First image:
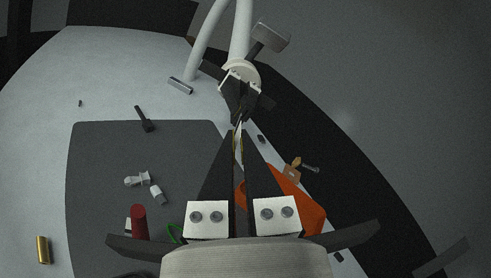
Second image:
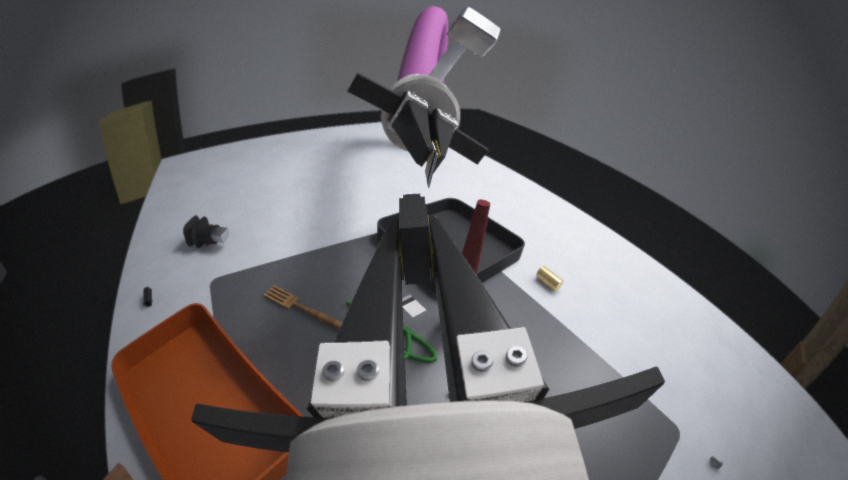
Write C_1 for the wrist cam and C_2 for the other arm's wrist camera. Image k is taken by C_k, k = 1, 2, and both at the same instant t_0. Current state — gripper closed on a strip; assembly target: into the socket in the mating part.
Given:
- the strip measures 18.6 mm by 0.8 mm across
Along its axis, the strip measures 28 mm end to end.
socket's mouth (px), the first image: (242, 118)
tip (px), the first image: (237, 122)
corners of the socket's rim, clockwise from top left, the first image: (247, 110), (248, 110), (237, 125), (236, 124)
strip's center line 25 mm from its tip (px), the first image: (236, 143)
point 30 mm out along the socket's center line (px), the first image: (244, 135)
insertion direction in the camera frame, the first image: [-0.06, -0.60, 0.80]
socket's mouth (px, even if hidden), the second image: (413, 218)
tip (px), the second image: (432, 171)
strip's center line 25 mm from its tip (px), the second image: (429, 158)
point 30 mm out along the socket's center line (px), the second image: (411, 186)
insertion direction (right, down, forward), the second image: [0.07, 0.61, -0.79]
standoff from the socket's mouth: 29.3 mm
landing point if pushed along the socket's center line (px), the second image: (439, 200)
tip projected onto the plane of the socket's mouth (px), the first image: (236, 106)
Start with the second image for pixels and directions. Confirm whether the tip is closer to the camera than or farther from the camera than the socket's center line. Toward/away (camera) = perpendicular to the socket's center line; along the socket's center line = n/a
closer
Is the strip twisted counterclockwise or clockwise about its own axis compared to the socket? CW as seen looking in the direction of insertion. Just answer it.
counterclockwise
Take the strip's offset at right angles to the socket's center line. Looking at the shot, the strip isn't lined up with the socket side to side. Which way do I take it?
Left
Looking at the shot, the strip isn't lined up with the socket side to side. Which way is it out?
Right
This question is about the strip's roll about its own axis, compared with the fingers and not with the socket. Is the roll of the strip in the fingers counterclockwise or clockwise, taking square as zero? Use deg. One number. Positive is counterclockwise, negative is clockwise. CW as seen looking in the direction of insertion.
-19
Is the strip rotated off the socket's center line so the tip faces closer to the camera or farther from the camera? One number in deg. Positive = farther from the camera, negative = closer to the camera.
-6
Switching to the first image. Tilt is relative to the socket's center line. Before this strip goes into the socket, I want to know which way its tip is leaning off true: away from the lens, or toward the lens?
Toward the lens
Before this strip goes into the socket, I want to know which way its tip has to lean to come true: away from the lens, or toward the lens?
Away from the lens
